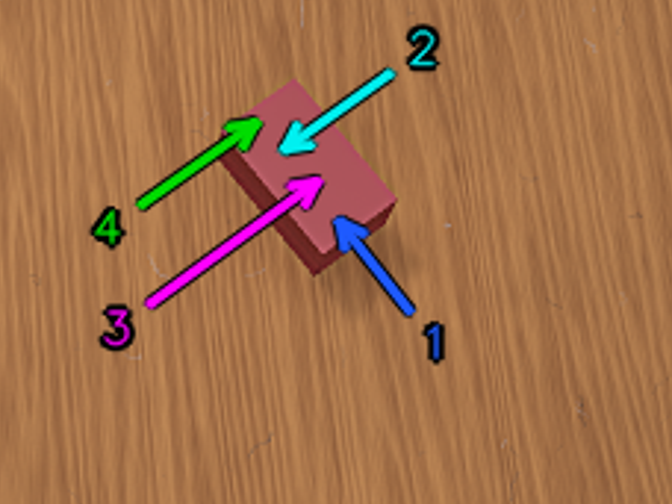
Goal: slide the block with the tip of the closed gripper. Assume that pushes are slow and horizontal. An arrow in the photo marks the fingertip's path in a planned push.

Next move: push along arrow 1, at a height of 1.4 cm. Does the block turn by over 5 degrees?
No.
